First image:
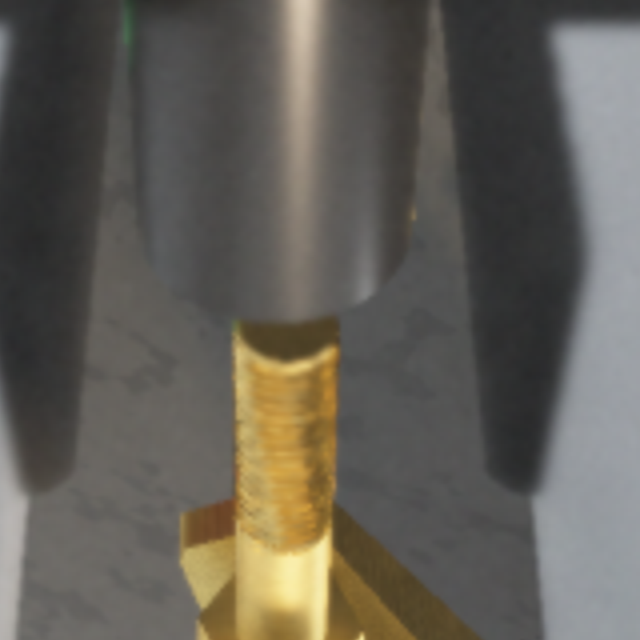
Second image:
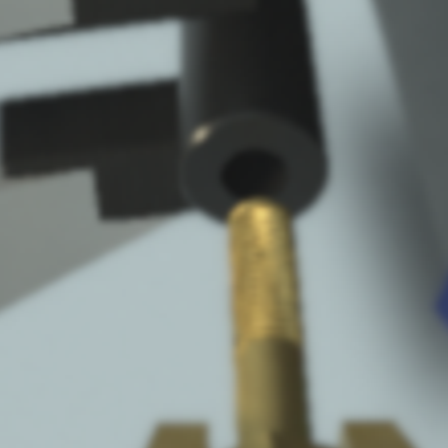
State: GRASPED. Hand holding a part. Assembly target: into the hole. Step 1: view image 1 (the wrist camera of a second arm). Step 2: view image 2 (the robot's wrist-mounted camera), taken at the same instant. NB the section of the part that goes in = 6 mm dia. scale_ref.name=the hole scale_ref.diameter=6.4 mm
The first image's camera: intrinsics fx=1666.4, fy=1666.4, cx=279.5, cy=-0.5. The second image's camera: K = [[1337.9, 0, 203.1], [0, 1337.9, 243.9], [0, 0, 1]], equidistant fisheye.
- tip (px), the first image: (287, 324)
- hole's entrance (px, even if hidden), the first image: (274, 225)
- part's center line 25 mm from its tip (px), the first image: (281, 596)
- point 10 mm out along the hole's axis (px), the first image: (272, 357)
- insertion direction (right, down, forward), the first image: [0.01, -0.80, -0.60]
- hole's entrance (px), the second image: (254, 175)
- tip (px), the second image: (261, 224)
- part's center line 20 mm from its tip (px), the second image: (271, 395)
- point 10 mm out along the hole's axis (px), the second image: (258, 248)
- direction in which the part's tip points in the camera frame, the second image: [-0.01, -0.66, 0.75]
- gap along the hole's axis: 7.8 mm
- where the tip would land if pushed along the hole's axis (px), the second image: (258, 169)
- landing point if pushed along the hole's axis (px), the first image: (289, 221)
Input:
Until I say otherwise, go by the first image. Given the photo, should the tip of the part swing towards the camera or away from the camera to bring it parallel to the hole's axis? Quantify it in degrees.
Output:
0°
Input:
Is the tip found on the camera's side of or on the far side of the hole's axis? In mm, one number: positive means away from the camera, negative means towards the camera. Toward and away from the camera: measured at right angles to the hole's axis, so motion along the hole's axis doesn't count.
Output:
+0.3
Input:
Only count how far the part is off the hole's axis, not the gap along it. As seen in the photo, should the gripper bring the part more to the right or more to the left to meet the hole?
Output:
It should bring it more to the left.
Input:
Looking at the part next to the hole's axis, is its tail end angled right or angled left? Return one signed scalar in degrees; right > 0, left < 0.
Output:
0
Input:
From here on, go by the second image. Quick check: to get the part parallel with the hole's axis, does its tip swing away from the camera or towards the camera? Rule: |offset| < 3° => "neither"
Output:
neither
